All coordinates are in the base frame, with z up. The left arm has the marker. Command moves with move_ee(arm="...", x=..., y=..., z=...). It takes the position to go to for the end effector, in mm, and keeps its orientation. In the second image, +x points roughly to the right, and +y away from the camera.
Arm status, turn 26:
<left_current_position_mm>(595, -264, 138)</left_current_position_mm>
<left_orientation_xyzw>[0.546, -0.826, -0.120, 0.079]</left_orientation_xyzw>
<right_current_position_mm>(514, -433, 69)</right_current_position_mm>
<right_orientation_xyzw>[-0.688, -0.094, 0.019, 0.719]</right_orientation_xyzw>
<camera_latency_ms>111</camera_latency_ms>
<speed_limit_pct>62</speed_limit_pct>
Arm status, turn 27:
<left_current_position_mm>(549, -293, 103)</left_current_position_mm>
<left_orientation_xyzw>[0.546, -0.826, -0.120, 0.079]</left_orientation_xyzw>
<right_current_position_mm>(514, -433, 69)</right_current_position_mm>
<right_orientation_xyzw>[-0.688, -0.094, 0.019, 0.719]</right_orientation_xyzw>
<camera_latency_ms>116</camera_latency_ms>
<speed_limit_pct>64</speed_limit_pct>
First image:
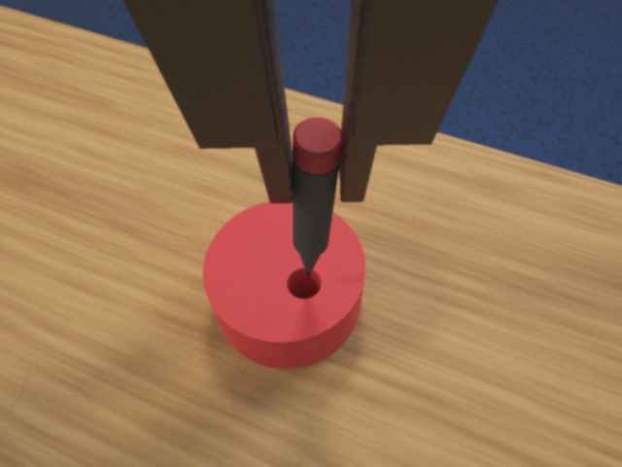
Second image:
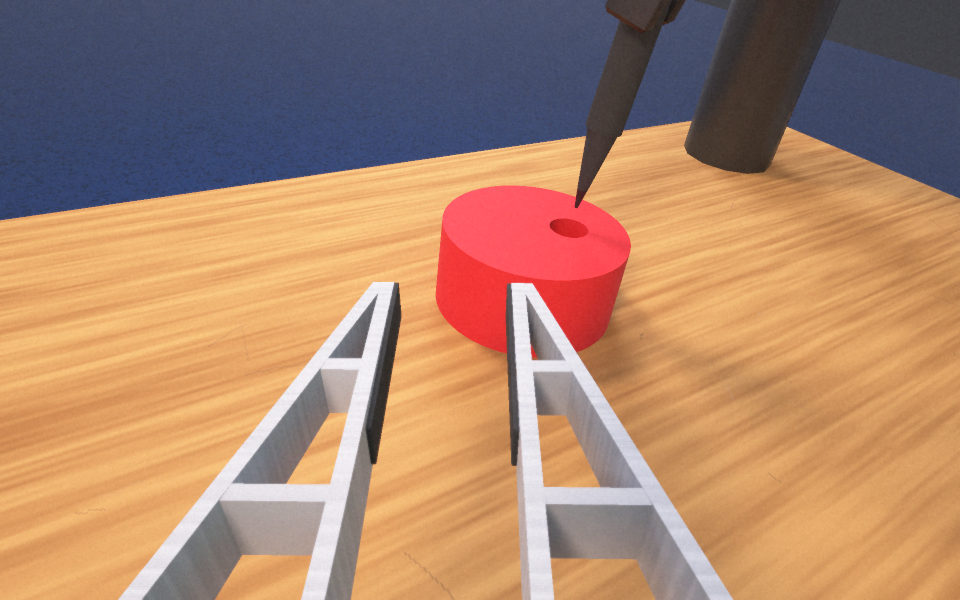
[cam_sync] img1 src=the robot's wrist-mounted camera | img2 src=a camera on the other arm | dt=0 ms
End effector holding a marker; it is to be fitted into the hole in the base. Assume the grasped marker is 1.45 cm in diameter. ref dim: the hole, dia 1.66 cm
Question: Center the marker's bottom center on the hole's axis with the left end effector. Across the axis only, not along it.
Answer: move_ee(arm="left", x=548, y=-295, z=103)
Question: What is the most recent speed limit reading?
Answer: 64%
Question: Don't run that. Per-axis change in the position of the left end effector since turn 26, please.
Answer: (-46, -29, -35)
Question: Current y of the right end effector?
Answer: -433
